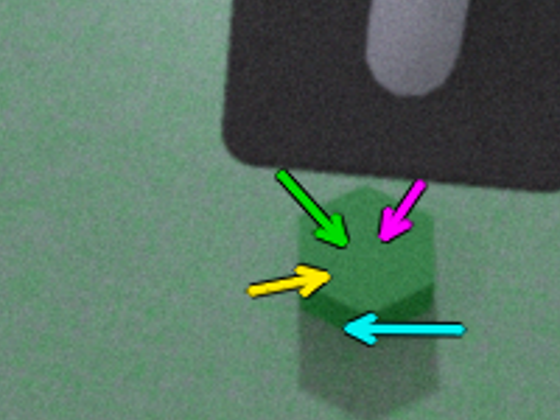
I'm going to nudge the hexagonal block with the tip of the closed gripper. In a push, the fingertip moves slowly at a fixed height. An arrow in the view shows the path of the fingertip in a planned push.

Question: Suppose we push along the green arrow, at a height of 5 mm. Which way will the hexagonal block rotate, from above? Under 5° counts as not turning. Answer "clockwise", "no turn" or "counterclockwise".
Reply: no turn
